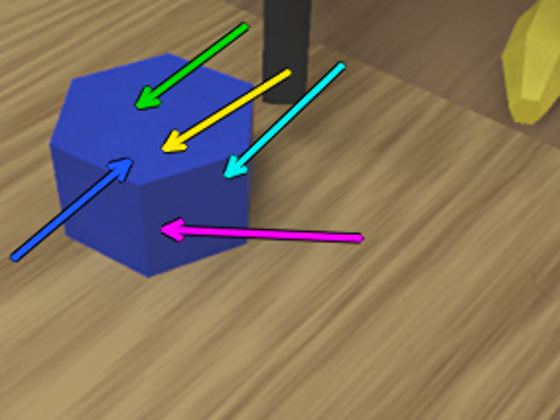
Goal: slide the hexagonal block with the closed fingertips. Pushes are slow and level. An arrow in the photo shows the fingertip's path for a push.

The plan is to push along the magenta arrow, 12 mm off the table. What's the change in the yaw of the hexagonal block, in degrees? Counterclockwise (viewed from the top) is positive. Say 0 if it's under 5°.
-28
